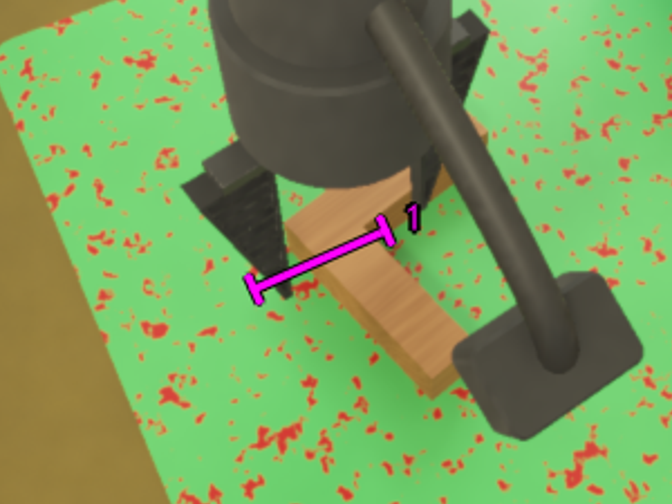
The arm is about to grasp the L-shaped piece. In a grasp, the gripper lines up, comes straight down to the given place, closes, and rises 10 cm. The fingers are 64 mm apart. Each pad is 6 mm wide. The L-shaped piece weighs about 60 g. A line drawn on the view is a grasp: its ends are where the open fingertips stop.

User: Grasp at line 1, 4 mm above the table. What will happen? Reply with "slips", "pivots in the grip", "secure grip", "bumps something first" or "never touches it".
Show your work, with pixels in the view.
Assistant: Open fingertips: [253, 289] and [385, 230]
Way in: a finger hits the L-shaped piece at [391, 204].
Answer: bumps something first
